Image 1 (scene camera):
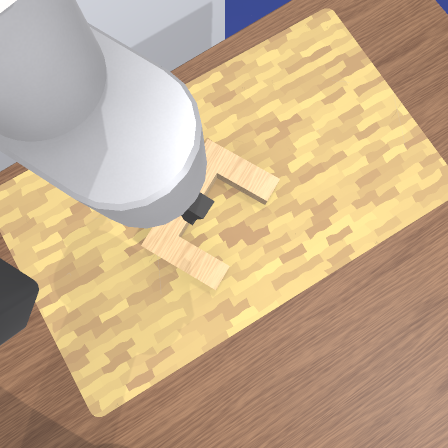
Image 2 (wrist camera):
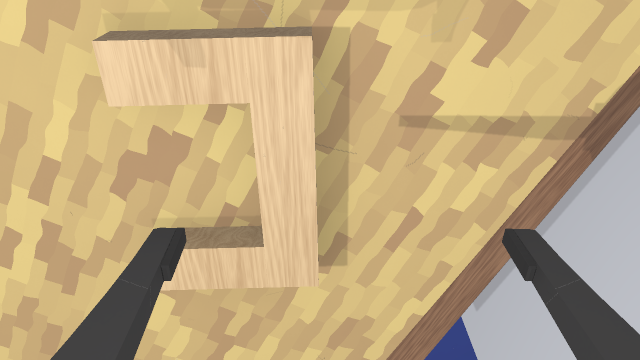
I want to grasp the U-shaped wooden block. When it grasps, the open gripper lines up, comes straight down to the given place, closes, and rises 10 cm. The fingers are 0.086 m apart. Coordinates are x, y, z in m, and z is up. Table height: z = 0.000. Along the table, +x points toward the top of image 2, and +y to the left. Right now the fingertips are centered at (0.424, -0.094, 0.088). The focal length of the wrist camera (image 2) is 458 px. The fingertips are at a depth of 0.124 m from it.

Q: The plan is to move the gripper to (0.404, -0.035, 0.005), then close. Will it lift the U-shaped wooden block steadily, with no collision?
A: No.

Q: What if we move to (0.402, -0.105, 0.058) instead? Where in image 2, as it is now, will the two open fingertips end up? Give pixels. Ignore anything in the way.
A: (248, 234) and (492, 235)
